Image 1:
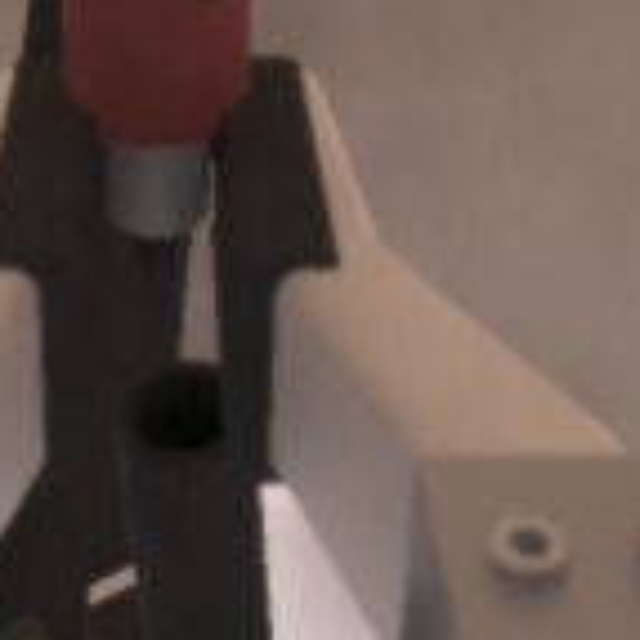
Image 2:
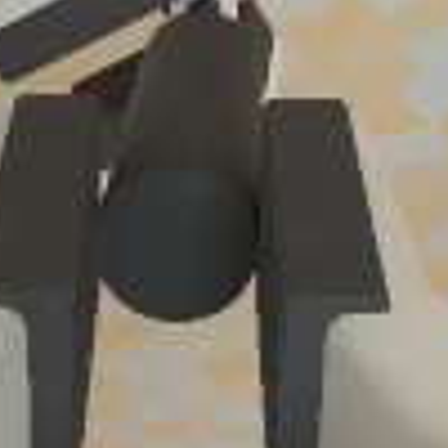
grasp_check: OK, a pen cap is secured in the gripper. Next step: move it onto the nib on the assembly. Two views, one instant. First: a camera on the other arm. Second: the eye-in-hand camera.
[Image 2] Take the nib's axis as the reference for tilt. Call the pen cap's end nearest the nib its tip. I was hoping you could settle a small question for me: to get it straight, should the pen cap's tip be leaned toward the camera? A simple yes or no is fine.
Yes
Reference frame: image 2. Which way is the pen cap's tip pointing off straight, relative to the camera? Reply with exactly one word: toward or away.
away
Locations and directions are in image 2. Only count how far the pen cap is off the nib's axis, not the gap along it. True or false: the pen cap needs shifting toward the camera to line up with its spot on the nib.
False
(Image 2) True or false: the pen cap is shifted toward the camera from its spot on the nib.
True
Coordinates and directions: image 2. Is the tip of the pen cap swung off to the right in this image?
Yes.
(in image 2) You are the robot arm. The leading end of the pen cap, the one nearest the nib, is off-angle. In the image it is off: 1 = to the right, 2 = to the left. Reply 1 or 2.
1
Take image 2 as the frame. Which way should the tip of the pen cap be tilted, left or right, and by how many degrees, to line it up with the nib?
Left, 2.0 degrees
